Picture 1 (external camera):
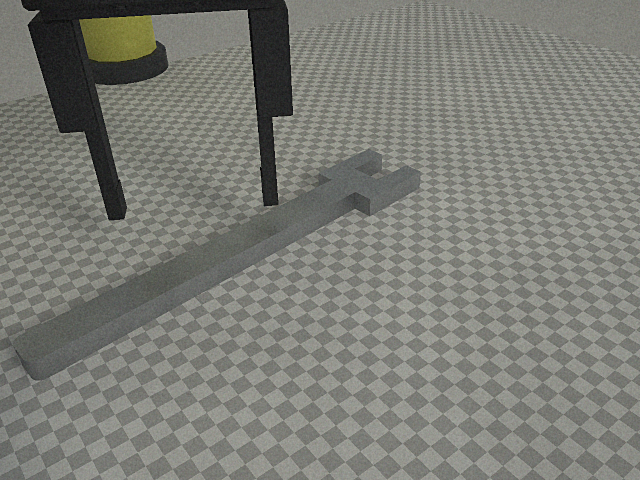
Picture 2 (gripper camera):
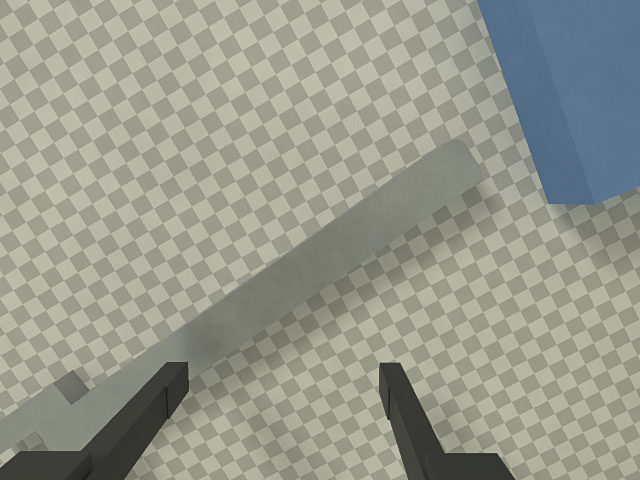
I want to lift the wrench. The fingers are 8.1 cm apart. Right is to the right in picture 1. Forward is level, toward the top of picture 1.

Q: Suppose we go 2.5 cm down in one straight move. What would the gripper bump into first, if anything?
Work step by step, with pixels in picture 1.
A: Path of the gripper's tip: [195, 207] to [201, 241]
Height above the table: 2.6 cm to 0.0 cm
After 1.3 cm, a finger hits the wrench at [265, 224].
Answer: The wrench
